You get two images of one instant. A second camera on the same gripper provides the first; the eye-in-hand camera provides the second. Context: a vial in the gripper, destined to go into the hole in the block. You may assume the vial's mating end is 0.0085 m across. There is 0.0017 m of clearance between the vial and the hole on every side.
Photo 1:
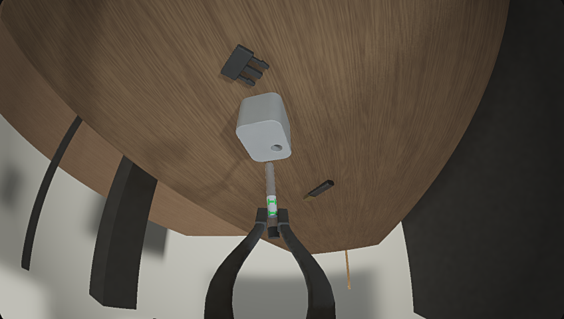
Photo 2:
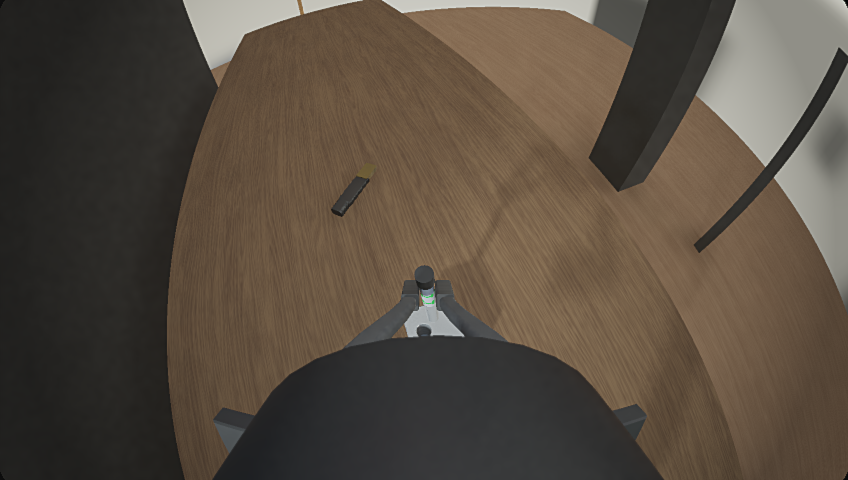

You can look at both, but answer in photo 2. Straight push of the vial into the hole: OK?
Not yet. Tilt the vial's tail end 4 degrees right, pivoting on its tip. Shift the vial 7.6 mm left and 5.6 mm closer to the camera. Then slide it straight in.
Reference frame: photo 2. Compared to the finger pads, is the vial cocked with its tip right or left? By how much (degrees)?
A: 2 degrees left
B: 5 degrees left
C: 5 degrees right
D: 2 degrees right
C
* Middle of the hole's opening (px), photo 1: (276, 148)
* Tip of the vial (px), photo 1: (269, 162)
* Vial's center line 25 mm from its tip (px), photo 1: (270, 184)
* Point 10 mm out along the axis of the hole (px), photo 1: (276, 156)
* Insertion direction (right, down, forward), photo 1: [-0.02, -0.83, 0.56]
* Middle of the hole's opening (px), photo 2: (423, 330)
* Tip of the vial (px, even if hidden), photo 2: (433, 318)
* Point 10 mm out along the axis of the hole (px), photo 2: (423, 327)
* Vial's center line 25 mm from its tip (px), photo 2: (431, 307)
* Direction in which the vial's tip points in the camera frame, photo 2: [0.09, 0.53, 0.84]
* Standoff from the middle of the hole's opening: 14.4 mm
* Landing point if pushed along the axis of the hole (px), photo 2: (433, 323)
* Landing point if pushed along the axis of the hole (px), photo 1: (269, 151)
